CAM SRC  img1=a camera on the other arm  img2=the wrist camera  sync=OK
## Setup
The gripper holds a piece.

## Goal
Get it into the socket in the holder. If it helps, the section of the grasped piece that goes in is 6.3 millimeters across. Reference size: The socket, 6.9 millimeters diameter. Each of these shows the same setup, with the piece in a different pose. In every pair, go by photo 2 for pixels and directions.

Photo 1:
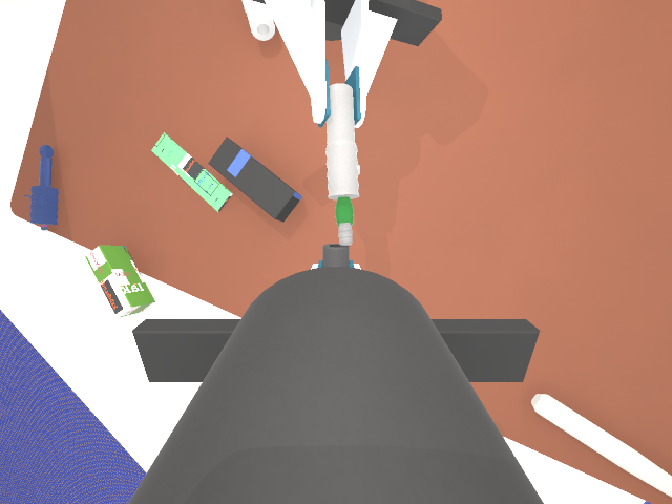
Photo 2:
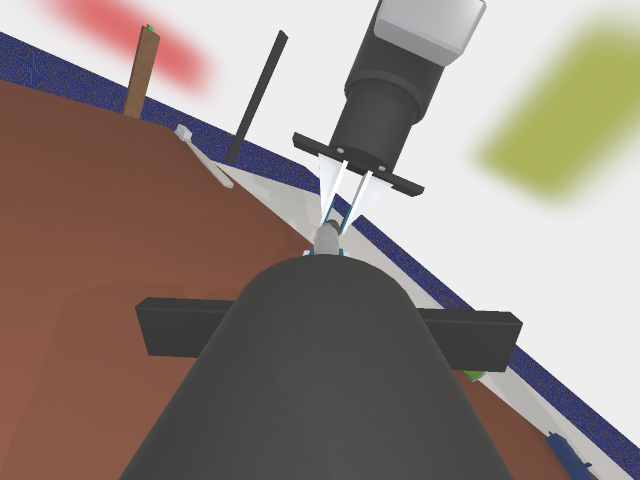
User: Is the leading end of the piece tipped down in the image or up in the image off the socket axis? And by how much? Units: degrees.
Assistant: up, 10°

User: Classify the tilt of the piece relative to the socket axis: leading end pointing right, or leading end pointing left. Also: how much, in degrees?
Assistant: right, 1°

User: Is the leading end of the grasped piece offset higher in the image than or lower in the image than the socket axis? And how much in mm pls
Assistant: higher, 3 mm
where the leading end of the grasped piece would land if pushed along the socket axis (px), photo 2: (327, 226)

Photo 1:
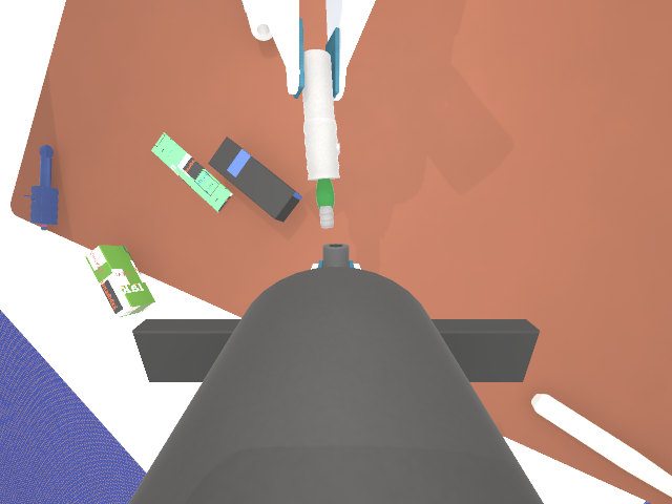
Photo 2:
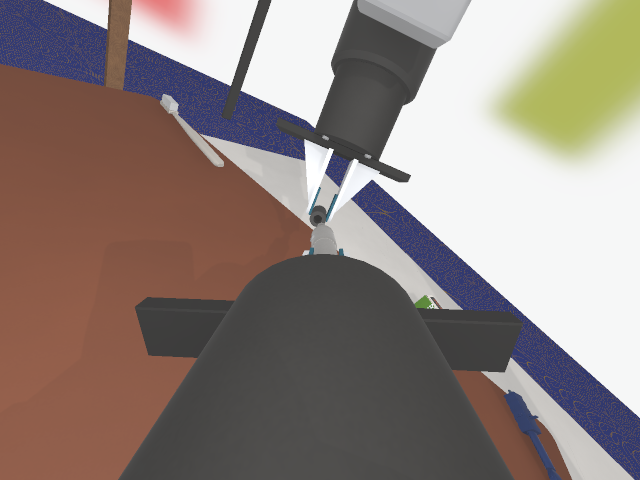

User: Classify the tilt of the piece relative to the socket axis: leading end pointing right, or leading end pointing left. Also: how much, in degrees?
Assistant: left, 4°

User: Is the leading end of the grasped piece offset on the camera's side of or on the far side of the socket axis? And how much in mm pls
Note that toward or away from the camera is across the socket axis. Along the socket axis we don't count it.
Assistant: far side, 3 mm
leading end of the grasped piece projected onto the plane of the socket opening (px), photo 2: (321, 223)

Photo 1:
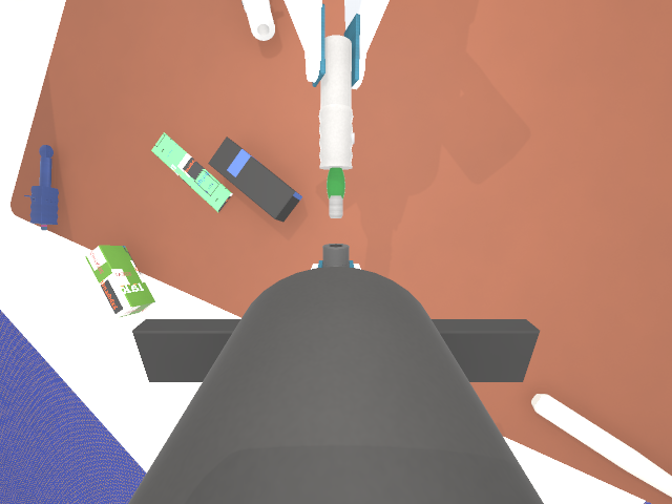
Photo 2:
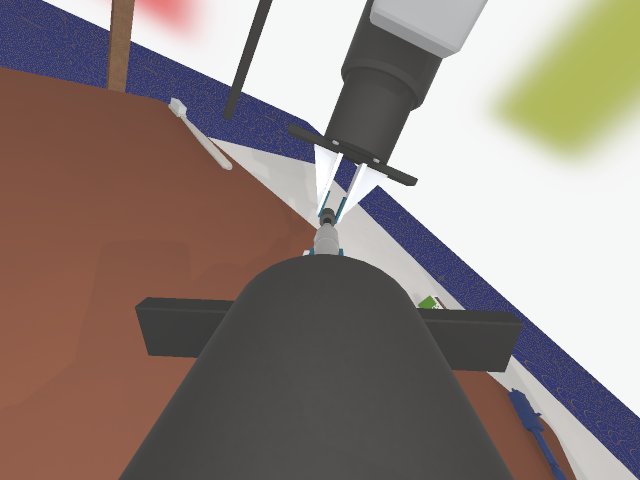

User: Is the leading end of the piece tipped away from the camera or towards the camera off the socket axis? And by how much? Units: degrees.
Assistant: 0°

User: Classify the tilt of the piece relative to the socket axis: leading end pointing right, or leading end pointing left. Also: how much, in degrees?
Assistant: 0°

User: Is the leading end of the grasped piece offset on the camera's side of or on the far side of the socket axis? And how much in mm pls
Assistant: 0 mm
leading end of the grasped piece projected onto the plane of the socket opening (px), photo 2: (327, 221)

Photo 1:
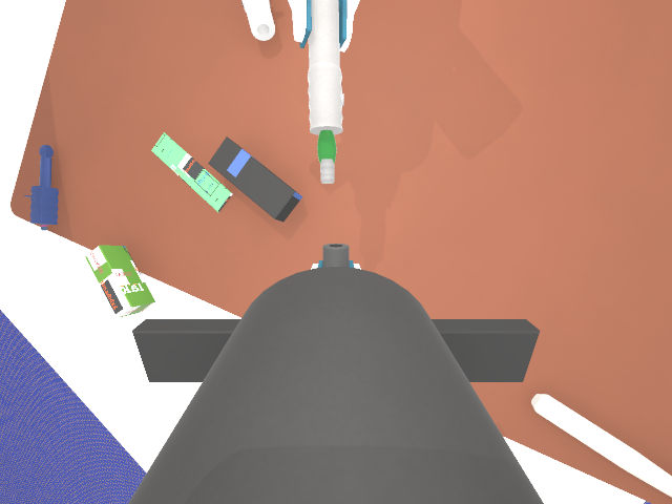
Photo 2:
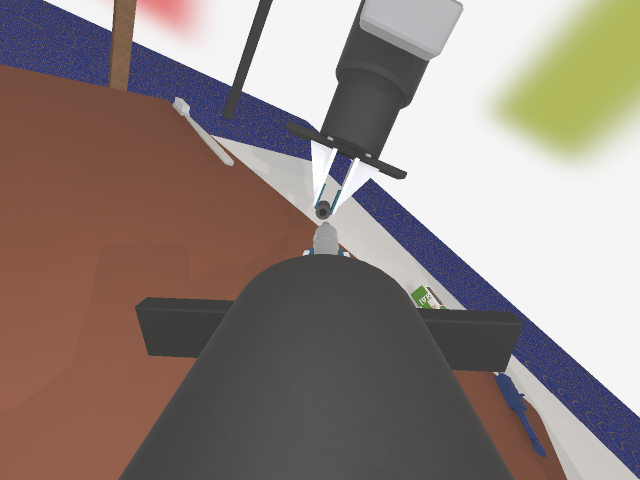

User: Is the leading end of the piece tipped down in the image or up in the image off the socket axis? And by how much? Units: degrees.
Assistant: up, 1°

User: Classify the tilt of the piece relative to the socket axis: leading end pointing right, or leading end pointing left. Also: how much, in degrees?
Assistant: left, 1°

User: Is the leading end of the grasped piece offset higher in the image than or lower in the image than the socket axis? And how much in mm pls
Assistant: lower, 3 mm
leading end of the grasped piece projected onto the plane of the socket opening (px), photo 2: (326, 215)

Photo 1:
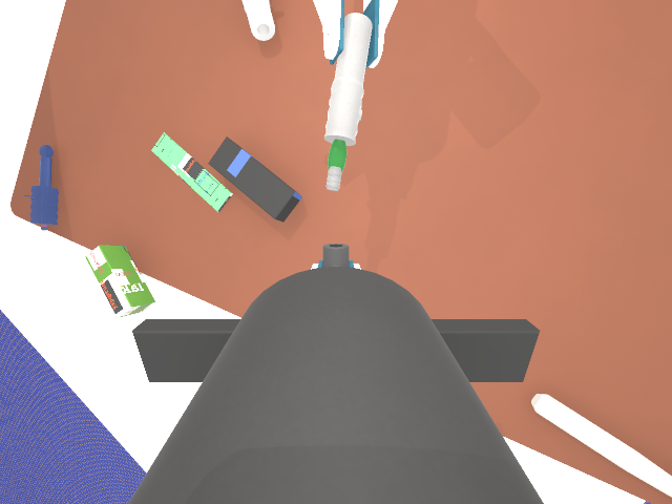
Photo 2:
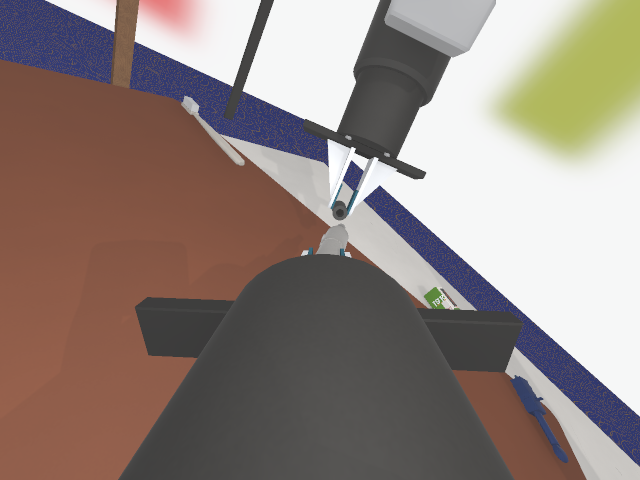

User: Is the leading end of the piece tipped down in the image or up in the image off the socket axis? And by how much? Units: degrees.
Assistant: 0°

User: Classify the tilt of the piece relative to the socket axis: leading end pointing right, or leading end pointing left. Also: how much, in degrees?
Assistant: right, 10°

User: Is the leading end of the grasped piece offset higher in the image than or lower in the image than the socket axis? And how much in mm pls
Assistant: lower, 5 mm
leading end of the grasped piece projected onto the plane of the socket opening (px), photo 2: (339, 218)
